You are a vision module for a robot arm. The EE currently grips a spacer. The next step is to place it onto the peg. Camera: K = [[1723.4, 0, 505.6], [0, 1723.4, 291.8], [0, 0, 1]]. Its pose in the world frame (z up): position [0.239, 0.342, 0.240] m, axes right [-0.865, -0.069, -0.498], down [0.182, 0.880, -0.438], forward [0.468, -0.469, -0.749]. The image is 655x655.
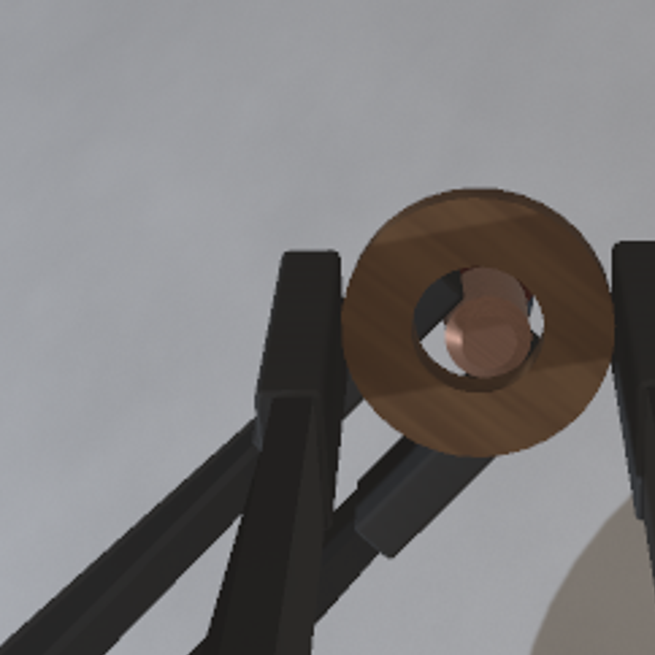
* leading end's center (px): (479, 316)
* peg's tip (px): (488, 342)
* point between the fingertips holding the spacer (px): (477, 309)
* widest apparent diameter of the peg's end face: 56 px
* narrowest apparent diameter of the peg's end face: 52 px
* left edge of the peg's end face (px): (460, 344)
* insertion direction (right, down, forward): [-0.04, -0.29, 0.95]
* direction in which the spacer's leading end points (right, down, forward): [0.02, -0.31, 0.95]
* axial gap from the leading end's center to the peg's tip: 7.1 mm
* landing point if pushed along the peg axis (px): (477, 299)
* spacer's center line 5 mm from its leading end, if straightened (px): (480, 329)
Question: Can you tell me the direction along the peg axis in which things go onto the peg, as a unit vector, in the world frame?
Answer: [0.43, -0.70, -0.57]
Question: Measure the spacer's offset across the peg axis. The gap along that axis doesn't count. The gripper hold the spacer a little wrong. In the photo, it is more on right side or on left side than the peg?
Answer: Left side
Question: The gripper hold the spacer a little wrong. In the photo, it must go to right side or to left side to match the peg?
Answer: Right side
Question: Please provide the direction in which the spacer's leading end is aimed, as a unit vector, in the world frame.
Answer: [0.38, -0.72, -0.59]
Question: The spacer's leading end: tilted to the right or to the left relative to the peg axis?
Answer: right
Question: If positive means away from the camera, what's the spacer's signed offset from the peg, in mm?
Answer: -5.9 mm
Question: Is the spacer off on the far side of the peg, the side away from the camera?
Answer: No
